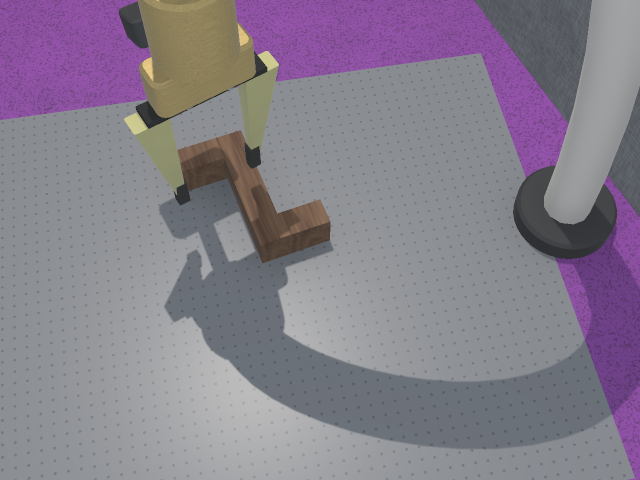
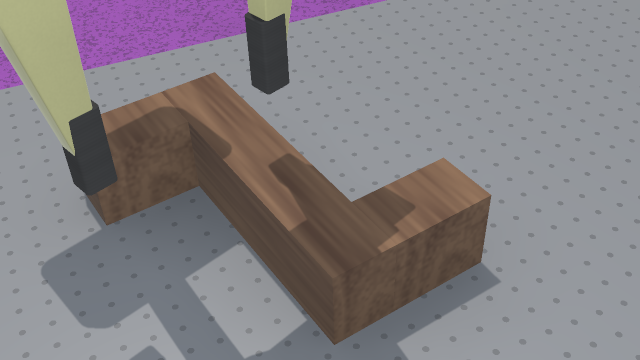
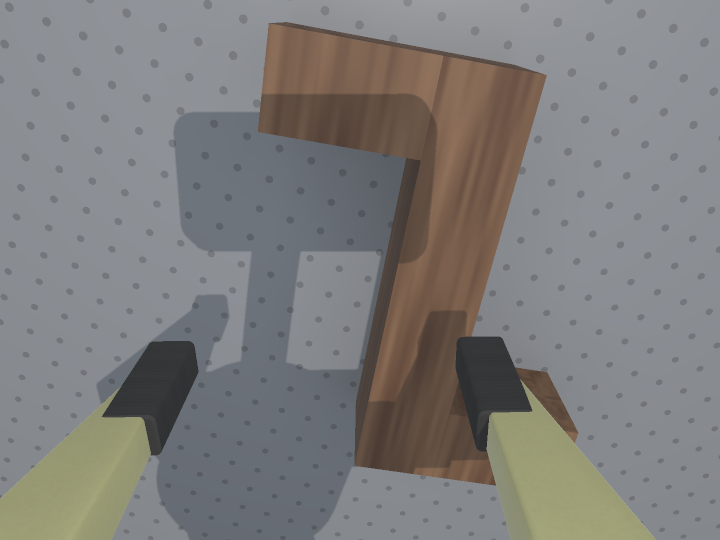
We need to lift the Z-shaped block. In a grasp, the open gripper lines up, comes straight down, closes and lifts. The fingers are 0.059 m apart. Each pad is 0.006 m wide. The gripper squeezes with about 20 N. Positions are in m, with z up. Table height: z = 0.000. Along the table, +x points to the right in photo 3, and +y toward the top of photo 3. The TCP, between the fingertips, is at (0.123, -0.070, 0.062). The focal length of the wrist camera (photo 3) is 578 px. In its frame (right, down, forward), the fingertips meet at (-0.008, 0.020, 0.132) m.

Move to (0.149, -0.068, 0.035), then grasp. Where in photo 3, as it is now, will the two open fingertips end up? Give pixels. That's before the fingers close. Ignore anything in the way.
(319, 297) and (539, 293)

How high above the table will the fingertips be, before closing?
0.035 m

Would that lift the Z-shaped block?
No.

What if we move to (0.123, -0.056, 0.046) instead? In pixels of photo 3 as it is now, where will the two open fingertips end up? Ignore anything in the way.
(207, 273) and (450, 269)

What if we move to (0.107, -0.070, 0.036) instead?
(162, 306) and (381, 302)

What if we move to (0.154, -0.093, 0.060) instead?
(335, 432) and (575, 429)

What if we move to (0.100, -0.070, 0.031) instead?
(144, 297) and (356, 294)
